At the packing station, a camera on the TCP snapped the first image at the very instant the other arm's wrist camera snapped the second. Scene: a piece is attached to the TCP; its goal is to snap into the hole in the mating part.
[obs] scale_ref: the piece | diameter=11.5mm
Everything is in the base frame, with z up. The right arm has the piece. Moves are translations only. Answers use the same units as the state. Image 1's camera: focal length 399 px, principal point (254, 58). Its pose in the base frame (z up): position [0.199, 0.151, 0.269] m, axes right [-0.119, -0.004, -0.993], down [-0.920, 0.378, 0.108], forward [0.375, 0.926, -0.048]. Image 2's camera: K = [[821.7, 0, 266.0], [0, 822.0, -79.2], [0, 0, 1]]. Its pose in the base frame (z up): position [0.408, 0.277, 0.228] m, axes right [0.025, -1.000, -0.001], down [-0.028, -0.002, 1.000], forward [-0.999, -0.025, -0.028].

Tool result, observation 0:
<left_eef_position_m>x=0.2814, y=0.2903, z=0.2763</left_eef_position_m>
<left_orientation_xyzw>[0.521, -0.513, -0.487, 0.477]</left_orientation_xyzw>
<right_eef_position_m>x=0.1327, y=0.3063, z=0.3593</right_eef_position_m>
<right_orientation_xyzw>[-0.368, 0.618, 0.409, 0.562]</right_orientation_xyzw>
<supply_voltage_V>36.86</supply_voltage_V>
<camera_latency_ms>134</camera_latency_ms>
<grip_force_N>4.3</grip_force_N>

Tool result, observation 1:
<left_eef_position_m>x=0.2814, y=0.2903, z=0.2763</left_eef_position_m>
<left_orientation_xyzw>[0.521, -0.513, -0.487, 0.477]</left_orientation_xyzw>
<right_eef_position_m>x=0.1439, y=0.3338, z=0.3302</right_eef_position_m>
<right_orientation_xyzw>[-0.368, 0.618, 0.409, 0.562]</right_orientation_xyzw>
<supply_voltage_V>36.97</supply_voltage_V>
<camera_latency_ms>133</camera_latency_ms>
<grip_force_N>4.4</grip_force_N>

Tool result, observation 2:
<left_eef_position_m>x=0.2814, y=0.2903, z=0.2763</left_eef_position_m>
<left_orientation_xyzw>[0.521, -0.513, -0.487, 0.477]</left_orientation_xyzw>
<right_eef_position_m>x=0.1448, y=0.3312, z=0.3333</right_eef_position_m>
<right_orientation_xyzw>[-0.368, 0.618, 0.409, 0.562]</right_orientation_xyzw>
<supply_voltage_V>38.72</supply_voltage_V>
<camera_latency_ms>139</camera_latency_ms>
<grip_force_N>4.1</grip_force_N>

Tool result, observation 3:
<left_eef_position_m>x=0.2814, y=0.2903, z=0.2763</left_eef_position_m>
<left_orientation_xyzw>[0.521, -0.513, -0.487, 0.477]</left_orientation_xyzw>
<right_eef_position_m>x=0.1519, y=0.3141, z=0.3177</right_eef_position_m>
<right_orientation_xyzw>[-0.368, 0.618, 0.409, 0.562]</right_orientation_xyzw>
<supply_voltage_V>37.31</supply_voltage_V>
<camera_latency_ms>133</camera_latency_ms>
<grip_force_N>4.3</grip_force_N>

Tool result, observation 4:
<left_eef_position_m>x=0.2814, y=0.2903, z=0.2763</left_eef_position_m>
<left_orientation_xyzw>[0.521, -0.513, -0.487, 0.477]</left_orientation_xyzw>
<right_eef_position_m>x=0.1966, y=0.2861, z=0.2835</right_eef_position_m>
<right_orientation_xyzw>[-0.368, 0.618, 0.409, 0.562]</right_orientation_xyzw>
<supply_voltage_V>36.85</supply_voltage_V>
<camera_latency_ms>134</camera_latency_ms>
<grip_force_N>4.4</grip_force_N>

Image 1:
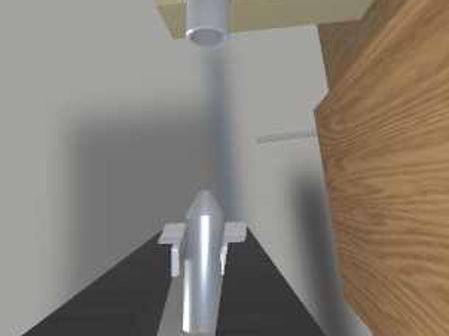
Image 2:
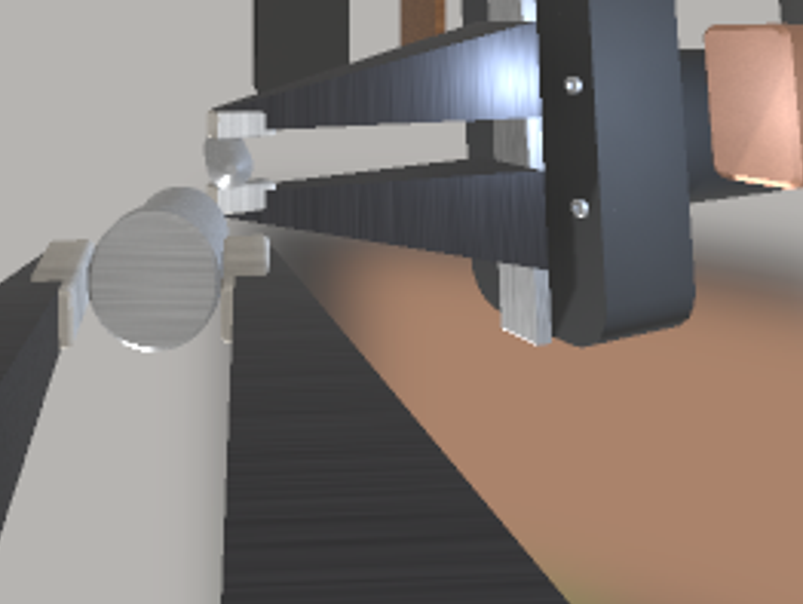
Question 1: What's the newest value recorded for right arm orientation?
[-0.368, 0.618, 0.409, 0.562]
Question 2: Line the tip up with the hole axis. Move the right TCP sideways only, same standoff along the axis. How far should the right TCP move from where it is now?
x=-0.0003, y=0.0025, z=-0.0003
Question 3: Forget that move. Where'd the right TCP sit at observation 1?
x=0.1439, y=0.3338, z=0.3302
